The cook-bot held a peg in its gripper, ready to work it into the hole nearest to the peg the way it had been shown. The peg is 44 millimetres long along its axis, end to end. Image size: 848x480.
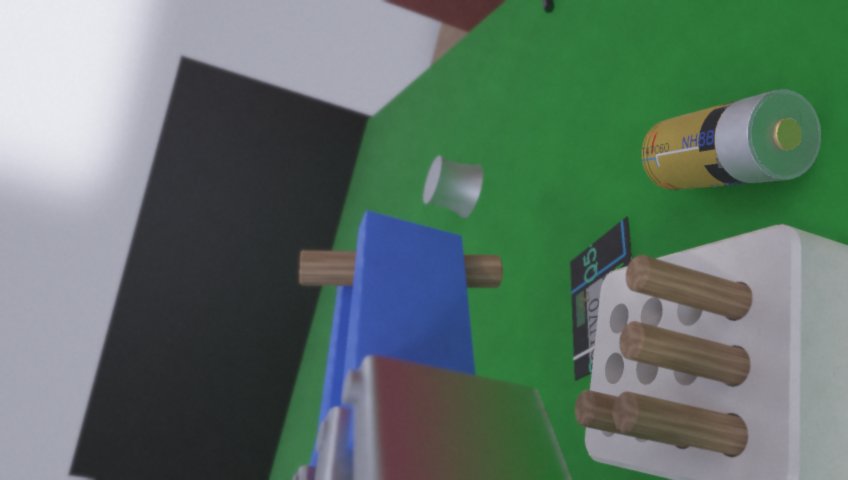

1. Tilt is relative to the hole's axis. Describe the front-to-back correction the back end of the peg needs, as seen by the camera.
Leaning toward the camera

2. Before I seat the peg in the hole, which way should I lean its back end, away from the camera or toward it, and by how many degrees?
Toward the camera, by 4.0 degrees.

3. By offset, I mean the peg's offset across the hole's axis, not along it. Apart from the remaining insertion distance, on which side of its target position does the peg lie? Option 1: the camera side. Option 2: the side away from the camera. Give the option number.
1

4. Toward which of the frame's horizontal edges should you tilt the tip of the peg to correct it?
Toward the bottom edge

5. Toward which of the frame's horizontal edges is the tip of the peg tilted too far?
Toward the top edge

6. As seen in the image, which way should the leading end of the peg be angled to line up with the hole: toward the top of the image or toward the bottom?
bottom
